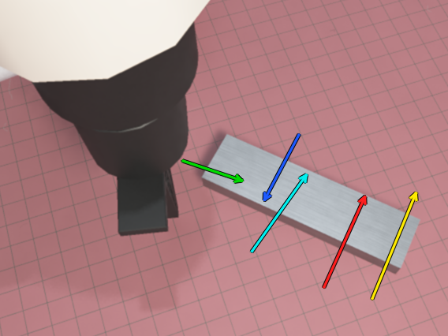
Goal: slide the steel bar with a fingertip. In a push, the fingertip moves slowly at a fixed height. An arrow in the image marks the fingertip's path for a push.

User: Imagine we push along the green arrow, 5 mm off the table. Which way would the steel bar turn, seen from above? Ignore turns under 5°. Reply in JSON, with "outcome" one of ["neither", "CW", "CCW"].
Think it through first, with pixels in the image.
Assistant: The push goes from (182, 160) to (241, 180).
In the image, it goes mostly right.
The center of mass is at (308, 202).
The push's line passes through the center of mass.
Pushing right, through the center of mass, slides it with almost no turn.
Answer: {"outcome": "neither"}
